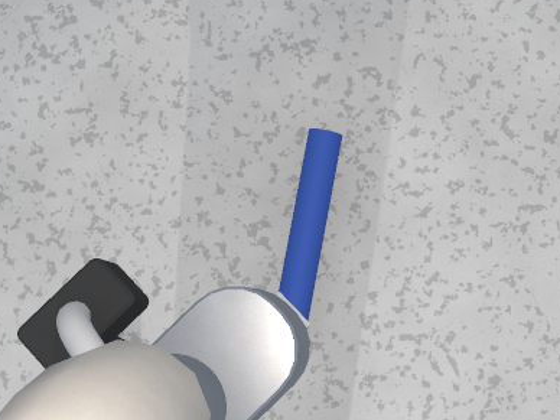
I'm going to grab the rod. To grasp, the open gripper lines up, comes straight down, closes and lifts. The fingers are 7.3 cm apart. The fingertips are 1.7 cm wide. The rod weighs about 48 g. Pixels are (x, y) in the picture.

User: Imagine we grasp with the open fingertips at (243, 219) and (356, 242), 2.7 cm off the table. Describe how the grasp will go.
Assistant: The fingers miss it, and close on air.
